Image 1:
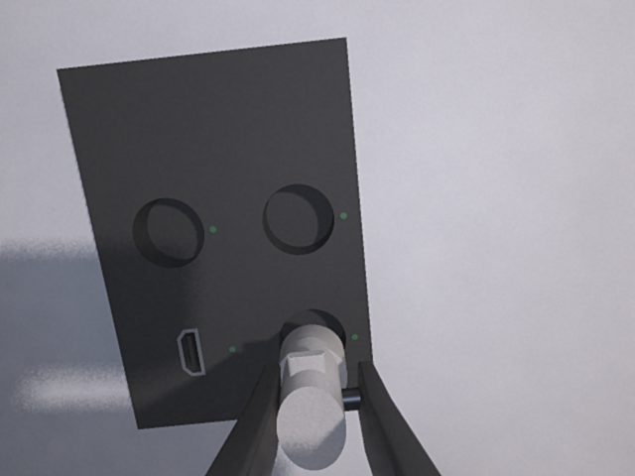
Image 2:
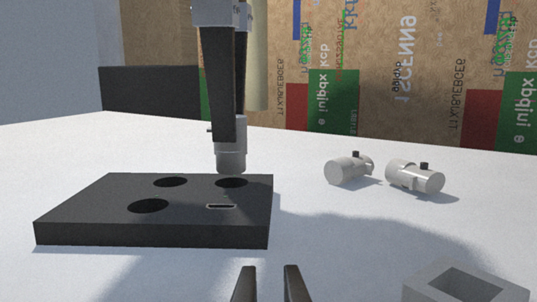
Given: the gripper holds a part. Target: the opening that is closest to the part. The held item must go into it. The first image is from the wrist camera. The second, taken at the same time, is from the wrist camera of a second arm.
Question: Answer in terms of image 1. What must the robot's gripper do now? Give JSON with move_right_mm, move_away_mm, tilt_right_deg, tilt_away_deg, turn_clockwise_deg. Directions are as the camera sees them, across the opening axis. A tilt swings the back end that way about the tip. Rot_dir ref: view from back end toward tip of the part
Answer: {"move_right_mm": 0.0, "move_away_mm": 0.0, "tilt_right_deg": 0, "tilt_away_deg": 0, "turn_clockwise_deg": 0}
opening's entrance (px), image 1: (312, 340)
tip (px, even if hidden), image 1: (312, 352)
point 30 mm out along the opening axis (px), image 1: (311, 394)
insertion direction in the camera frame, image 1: [-0.01, -0.21, 0.98]
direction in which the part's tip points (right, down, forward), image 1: [-0.01, -0.21, 0.98]
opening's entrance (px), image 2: (231, 182)
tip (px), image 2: (231, 170)
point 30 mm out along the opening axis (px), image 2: (230, 137)
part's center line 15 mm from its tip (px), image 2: (230, 148)
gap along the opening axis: 8 mm
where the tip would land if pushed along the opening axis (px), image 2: (231, 182)
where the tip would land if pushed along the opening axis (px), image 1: (312, 340)
